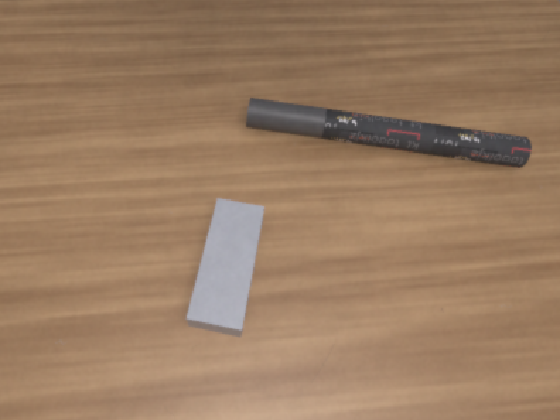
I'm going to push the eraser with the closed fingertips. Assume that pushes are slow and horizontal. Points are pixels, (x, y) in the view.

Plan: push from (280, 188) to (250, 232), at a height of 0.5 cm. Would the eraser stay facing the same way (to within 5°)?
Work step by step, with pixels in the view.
In the view, it goes mostly down.
The center of mass is at (228, 263).
The push's line passes through the center of mass.
Pushing down, through the center of mass, slides it with almost no turn.
Answer: Yes.
